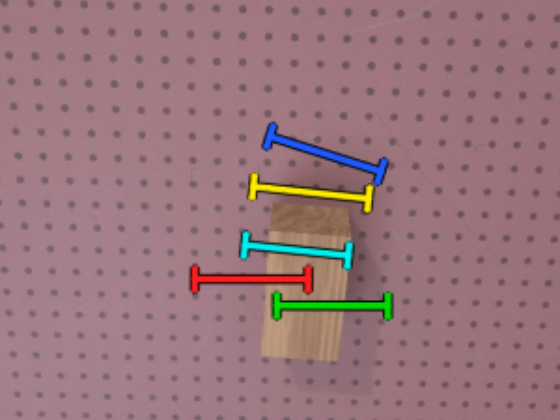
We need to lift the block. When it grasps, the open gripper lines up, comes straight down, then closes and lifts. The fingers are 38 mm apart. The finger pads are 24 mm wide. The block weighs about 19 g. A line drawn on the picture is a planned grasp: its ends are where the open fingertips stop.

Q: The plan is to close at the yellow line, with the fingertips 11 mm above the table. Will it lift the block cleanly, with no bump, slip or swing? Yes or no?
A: Yes
